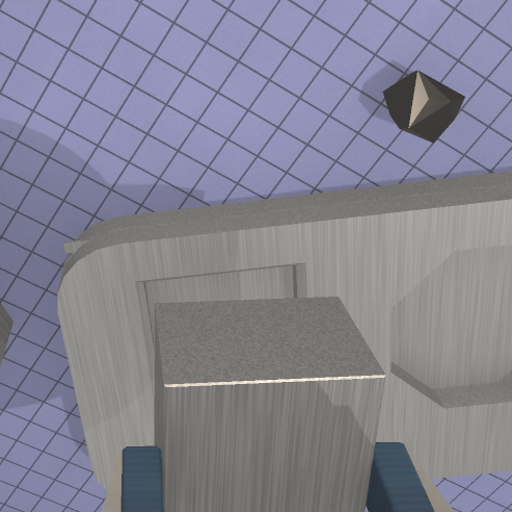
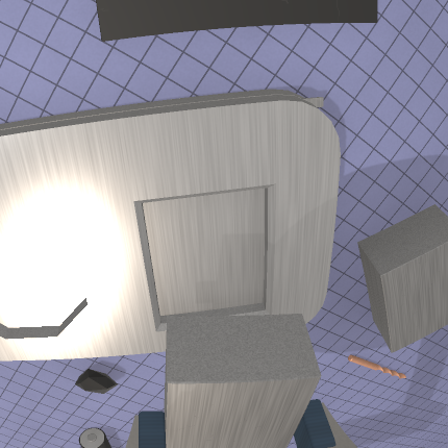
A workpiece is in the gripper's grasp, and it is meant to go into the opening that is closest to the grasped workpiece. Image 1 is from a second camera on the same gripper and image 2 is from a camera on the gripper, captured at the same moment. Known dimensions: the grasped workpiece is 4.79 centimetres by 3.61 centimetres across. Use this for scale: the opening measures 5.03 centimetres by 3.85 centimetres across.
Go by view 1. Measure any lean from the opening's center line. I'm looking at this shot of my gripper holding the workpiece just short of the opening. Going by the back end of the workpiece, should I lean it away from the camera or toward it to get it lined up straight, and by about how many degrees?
Away from the camera, 2°
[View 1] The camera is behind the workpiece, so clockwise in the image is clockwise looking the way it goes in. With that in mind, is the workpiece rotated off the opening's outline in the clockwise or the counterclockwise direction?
It's rotated off in the clockwise direction.
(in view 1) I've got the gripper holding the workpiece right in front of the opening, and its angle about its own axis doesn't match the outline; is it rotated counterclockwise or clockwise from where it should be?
It's rotated 7° clockwise from where it should be.
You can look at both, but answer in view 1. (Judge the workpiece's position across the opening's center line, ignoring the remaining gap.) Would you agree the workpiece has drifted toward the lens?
Yes
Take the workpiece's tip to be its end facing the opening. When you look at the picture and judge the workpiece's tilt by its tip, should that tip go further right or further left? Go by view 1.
The tip should go further right.
